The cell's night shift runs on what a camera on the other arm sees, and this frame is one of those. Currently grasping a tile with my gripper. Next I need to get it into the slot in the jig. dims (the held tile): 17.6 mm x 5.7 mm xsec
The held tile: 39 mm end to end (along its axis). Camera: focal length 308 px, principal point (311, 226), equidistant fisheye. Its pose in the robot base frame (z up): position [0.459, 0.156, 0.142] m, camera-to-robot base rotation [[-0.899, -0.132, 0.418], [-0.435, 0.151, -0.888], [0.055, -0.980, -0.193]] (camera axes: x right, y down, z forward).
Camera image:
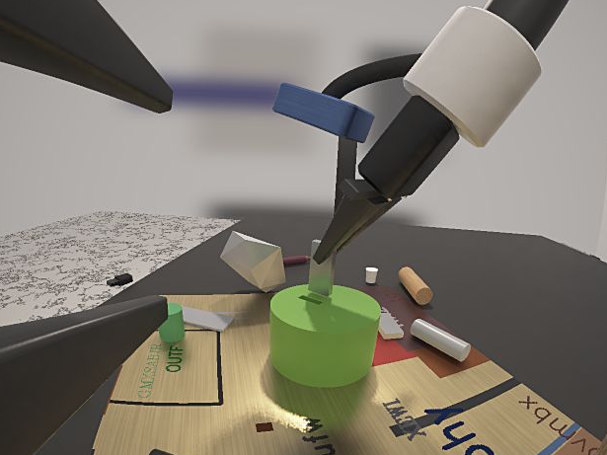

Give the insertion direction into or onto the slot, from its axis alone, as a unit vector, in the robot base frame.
[0.00, 0.00, -1.00]

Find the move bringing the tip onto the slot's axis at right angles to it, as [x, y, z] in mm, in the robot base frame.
[2.4, 10.7, 0.0]

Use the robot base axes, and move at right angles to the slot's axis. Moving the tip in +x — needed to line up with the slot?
yes

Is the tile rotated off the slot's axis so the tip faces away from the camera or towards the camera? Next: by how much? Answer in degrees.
2° away

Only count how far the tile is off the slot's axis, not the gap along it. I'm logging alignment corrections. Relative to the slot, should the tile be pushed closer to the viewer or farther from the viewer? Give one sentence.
It should be pushed closer to the viewer.

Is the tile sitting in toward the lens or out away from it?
out
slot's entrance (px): (310, 299)
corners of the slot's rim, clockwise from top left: (297, 297), (302, 295), (323, 301), (318, 304)
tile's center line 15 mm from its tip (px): (321, 273)
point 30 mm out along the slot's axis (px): (312, 260)
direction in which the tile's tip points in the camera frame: [-0.08, 0.97, 0.23]
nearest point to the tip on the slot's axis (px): (310, 296)
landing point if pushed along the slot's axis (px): (319, 295)
